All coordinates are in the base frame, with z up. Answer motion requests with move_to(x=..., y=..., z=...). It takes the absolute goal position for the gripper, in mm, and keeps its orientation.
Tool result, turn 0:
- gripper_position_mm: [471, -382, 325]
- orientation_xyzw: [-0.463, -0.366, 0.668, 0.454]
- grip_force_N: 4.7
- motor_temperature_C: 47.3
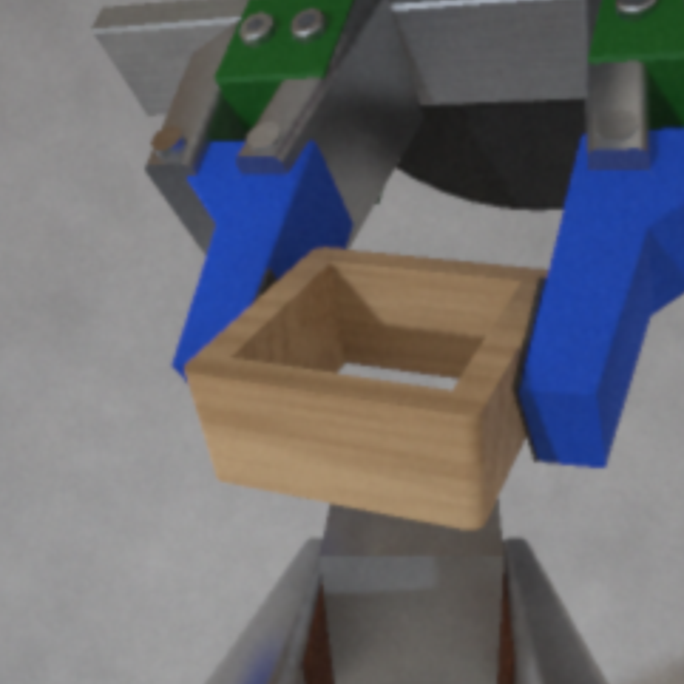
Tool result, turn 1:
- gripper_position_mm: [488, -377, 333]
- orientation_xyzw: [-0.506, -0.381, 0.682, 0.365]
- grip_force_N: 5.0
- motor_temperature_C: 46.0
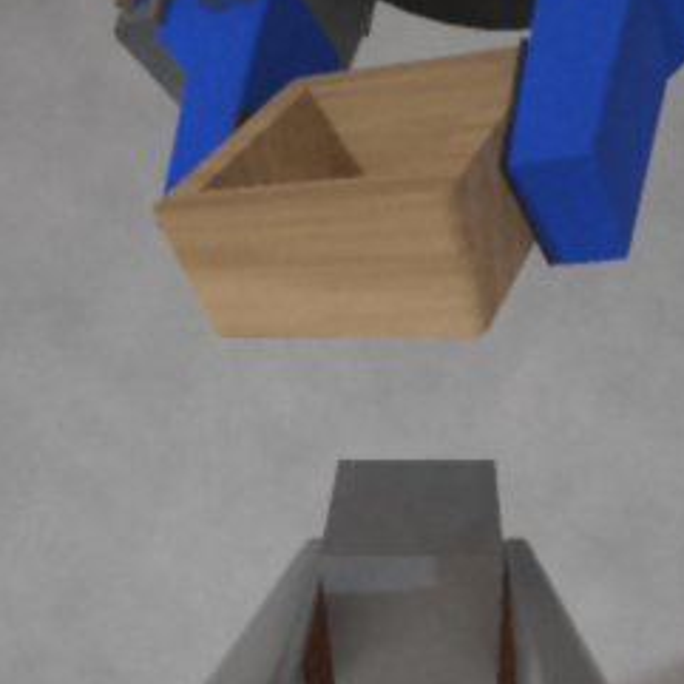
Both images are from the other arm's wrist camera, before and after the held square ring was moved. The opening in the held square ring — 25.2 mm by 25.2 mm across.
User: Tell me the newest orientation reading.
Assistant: [-0.506, -0.381, 0.682, 0.365]
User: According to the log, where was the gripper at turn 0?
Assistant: [471, -382, 325]
